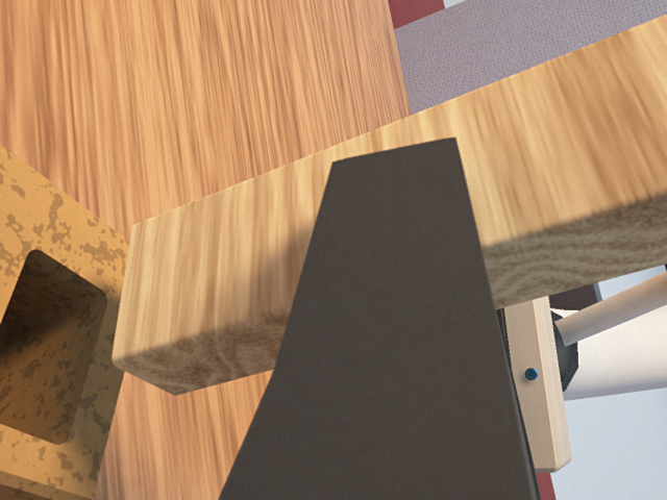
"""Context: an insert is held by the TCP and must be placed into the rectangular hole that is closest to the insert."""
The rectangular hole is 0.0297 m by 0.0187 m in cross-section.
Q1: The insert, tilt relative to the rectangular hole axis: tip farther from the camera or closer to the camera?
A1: closer
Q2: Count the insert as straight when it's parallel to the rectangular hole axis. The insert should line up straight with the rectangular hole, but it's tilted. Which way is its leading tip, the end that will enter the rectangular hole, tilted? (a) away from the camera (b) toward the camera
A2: b
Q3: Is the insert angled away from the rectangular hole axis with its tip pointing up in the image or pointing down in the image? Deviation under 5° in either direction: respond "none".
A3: none
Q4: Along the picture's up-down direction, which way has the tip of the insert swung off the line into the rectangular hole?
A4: Downward
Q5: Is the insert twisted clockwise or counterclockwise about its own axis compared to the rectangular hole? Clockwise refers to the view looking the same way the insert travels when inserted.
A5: counterclockwise
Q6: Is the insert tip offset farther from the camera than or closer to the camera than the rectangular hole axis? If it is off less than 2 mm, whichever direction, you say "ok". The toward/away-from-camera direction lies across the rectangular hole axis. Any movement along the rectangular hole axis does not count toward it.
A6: farther
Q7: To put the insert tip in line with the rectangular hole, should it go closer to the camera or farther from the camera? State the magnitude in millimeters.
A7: 11.3 mm closer
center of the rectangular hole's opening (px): (48, 344)
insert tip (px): (155, 308)
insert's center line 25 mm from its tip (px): (277, 267)
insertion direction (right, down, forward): [-0.88, 0.24, 0.41]
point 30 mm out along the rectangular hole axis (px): (187, 309)
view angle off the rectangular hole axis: 40°
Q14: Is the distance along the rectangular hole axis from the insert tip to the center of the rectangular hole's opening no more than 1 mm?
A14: no
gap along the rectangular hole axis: 14.5 mm
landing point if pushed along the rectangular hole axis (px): (96, 323)
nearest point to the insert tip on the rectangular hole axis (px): (111, 328)
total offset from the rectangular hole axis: 11.4 mm
